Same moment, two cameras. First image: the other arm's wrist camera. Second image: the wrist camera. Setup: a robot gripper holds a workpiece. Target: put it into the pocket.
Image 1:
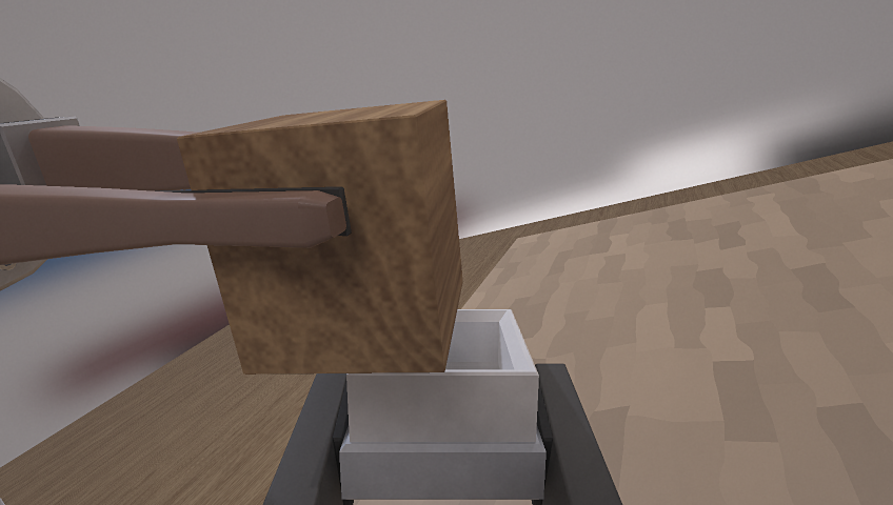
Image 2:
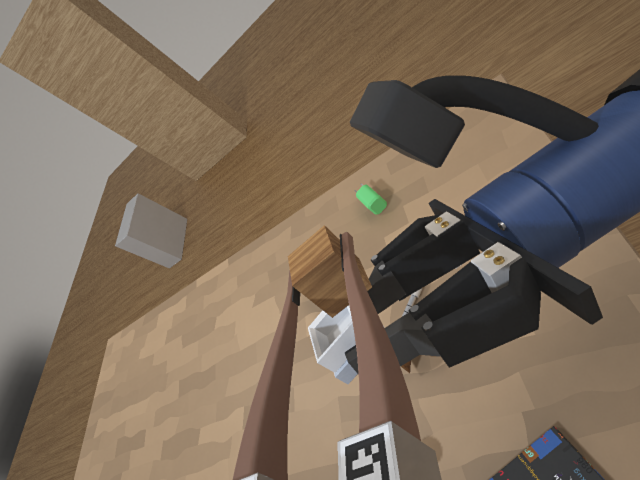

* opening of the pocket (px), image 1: (442, 335)
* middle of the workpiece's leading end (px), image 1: (369, 322)
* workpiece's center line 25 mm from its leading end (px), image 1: (339, 146)
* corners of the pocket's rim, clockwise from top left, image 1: (386, 313), (499, 313), (516, 364), (368, 364)
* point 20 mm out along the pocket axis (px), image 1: (442, 237)
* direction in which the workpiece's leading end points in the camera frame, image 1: [0.10, 0.94, 0.34]
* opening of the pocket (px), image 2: (329, 323)
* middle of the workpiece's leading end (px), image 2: (346, 287)
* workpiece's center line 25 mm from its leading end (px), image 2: (314, 258)
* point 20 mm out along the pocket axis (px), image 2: (301, 305)
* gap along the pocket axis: 12 mm
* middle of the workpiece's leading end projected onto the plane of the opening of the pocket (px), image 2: (364, 299)
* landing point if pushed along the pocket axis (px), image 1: (371, 401)
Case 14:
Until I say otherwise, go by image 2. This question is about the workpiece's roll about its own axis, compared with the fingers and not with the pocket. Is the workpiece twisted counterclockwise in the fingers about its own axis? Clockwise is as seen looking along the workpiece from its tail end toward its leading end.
yes
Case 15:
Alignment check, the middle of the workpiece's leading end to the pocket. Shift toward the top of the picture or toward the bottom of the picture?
down
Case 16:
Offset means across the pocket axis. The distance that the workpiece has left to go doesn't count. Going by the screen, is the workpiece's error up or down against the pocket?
The error is up on the screen.
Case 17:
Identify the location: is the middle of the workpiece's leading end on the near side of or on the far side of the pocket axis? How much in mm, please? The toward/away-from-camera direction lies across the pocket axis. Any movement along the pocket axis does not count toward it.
near side, 18 mm
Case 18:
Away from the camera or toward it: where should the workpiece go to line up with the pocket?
Away from it
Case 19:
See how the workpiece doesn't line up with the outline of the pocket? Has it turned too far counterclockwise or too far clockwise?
clockwise
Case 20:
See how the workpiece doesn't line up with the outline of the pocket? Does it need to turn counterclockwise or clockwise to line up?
counterclockwise
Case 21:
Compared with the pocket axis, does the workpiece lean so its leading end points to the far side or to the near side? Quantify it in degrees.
far side, 8°
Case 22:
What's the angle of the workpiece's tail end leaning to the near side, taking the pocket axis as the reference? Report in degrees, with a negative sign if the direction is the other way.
8
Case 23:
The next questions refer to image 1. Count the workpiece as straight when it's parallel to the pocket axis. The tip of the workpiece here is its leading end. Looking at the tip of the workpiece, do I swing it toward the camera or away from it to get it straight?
Toward
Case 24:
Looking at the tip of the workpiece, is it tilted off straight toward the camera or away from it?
Away
